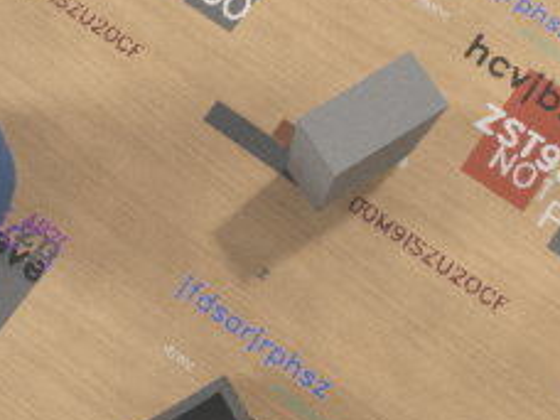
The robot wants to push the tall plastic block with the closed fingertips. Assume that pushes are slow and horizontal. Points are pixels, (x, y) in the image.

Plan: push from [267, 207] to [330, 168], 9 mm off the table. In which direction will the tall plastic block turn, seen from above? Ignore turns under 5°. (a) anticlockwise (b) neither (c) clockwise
b
